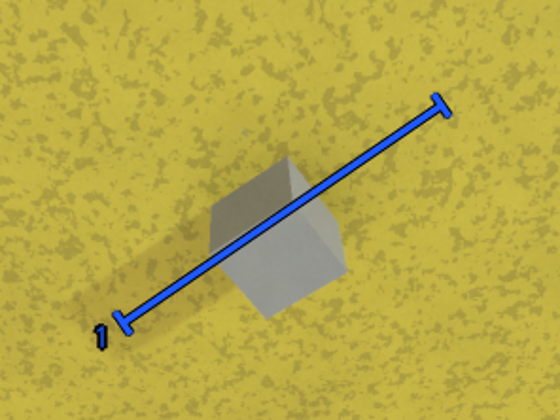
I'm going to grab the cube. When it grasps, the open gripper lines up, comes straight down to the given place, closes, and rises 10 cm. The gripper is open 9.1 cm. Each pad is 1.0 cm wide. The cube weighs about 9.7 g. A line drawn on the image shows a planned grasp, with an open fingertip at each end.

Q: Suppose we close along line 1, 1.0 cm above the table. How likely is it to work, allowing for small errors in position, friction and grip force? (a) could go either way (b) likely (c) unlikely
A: b
